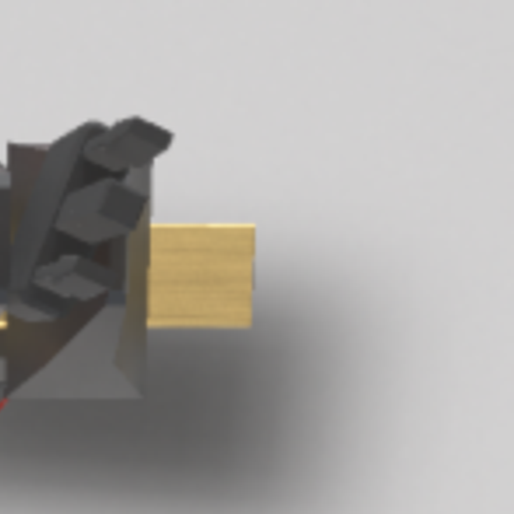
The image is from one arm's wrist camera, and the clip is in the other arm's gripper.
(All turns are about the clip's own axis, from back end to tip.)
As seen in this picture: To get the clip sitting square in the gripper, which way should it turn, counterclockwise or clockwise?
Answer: counterclockwise
